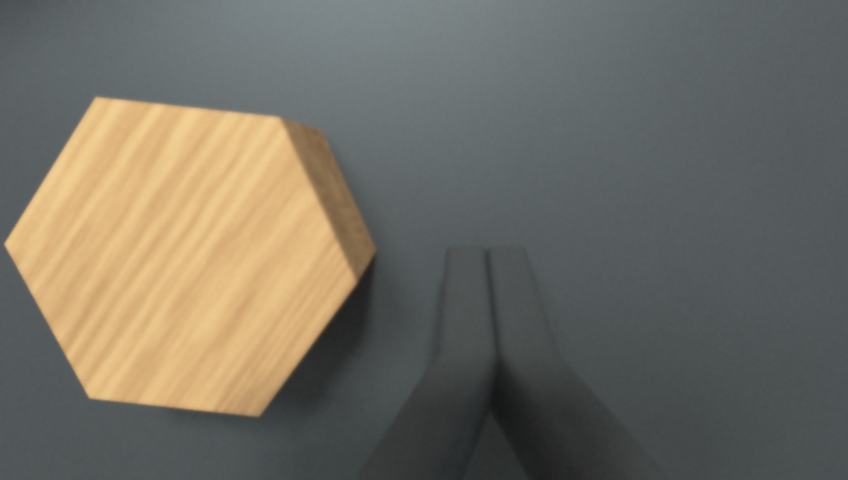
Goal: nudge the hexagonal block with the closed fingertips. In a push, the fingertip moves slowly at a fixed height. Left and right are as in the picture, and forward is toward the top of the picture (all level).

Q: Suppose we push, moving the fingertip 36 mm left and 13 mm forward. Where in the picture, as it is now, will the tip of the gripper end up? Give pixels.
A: [291, 212]

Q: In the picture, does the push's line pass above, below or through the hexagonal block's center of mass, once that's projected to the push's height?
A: Above it

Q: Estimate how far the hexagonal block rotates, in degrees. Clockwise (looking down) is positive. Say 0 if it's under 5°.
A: -15

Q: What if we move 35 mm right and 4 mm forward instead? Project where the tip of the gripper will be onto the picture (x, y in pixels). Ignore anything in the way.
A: [673, 261]
